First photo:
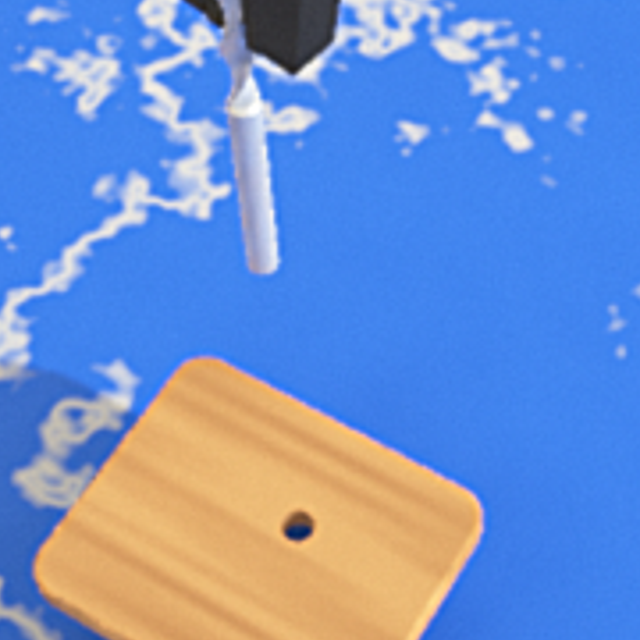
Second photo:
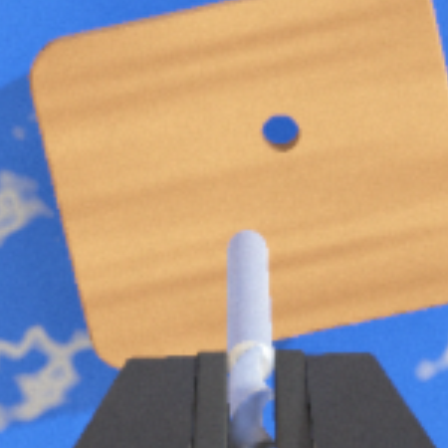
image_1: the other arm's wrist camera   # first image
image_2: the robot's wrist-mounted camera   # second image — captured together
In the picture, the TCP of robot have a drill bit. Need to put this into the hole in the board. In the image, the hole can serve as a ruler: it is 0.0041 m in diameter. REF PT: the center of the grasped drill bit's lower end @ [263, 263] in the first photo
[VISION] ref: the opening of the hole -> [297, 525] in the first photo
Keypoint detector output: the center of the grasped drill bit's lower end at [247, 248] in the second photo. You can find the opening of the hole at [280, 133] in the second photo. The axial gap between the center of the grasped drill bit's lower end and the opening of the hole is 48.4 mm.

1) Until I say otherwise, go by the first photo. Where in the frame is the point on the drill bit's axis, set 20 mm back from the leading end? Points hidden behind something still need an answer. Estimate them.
[247, 138]
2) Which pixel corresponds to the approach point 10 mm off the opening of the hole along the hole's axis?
[293, 486]
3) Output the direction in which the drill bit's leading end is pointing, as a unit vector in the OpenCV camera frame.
[0.05, 0.60, 0.80]
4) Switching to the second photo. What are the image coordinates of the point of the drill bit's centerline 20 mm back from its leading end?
[249, 336]
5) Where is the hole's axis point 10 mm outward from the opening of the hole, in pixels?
[283, 157]
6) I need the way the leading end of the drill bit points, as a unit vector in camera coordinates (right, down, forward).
[0.01, -0.13, 0.99]
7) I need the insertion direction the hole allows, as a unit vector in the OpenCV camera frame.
[0.01, -0.12, 0.99]
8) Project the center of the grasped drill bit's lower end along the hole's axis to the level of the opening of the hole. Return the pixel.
[244, 108]
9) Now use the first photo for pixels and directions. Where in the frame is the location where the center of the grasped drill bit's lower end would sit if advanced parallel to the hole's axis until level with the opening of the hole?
[290, 490]
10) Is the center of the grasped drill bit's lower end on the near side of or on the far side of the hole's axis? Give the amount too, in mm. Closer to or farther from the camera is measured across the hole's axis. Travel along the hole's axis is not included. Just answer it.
4.7 mm to the far side
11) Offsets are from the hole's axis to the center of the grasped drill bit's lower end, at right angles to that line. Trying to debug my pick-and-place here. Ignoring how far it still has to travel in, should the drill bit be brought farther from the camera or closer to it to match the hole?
Closer
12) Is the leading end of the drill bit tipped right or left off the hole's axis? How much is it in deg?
0°
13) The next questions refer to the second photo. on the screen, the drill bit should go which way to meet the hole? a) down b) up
a
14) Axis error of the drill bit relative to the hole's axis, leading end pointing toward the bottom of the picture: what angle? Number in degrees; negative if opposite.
0
